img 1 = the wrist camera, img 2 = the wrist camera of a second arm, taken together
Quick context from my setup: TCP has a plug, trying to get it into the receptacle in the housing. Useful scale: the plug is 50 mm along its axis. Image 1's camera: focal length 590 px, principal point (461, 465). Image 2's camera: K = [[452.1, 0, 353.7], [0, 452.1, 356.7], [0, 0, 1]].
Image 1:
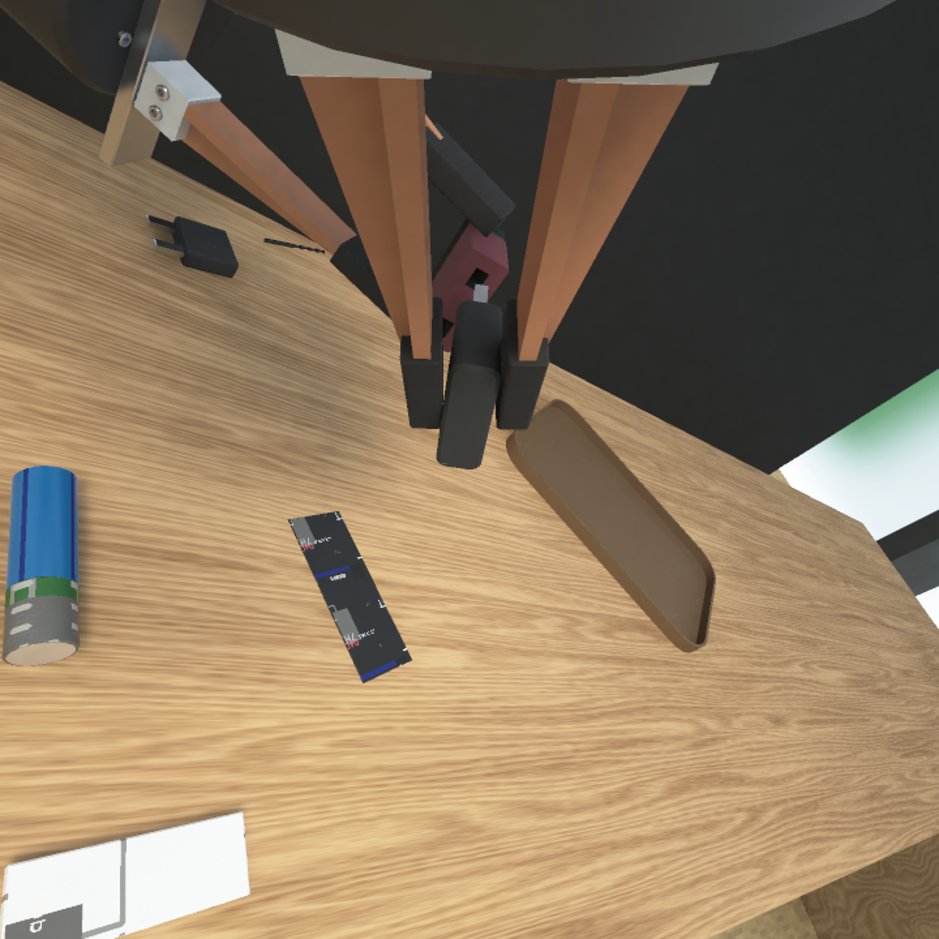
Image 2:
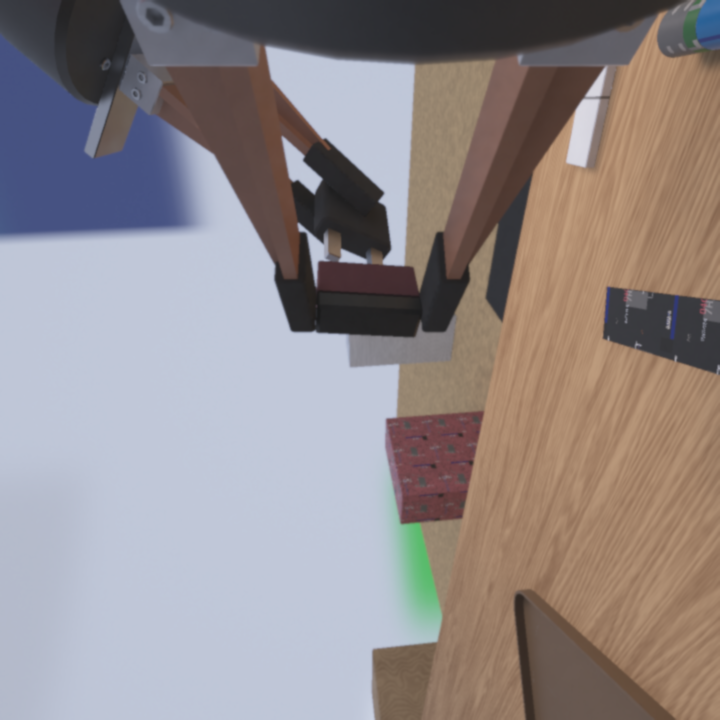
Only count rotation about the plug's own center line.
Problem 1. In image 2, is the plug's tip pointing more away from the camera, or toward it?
Toward

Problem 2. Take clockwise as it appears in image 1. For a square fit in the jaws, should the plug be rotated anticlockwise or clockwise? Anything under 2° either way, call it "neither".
Anticlockwise
